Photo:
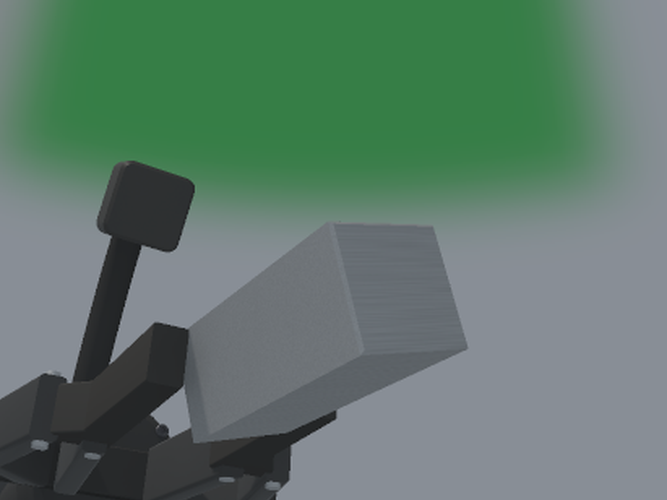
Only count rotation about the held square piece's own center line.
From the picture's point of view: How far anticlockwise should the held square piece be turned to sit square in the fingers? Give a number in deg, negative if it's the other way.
-17
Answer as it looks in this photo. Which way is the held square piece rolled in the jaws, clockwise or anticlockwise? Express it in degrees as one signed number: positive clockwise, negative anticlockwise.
-17
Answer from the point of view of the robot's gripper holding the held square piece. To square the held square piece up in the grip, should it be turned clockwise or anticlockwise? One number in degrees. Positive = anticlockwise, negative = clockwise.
+17
